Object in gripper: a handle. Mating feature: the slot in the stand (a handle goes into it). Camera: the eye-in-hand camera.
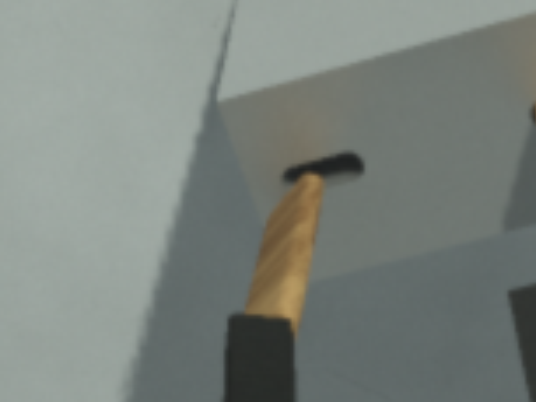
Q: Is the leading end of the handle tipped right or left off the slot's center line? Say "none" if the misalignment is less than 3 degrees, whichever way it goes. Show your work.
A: Leading end at [298, 191]
20 mm back along its center line: [283, 259]
If it were straight, that would be at [293, 265]
The difference has a component of 10.4 px left
At about 7.26 px/mm, that's 10.4 / 7.26 = 1.4 mm
Its rear end leans asin(1.4 / 20) = 4° that way, so its leading end points right
=> Right
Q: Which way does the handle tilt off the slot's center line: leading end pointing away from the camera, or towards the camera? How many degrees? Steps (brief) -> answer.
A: If it were straight, the handle would be seen about 30° from end-on
It's seen about 28° from end-on
Its rear end leans 30 - 28 = 2° towards the camera, so its leading end points away from the camera
=> 2 degrees away
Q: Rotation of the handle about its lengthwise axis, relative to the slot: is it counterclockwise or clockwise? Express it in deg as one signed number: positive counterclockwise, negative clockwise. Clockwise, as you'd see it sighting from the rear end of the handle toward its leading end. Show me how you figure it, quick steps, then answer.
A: Across its leading end, its midline runs from [293, 186] to [304, 195]
Matched to the slot, that would run from [296, 184] to [300, 197]
So it's rolled about 34° counterclockwise
=> 34
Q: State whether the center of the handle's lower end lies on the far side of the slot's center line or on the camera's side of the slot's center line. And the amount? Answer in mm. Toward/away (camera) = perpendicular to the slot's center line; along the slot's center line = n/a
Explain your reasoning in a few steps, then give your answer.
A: Leading end at [298, 191], slot at [322, 173]
Gap along the axis ≈ 0.6 mm
Pushed straight in, it lands at [298, 189]
Its miss has a component of 16.8 px away from the camera
Scale that way ≈ 5.86 px/mm
Offset = 16.8 / 5.86 = 2.9 mm
=> 2.9 mm to the far side
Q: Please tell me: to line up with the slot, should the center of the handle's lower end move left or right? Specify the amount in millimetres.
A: 3.6 mm right
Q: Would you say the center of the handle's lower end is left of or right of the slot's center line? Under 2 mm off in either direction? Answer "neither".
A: Left
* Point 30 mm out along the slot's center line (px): [319, 288]
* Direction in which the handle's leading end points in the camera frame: [0.14, -0.22, 0.97]
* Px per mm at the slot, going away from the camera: 5.9
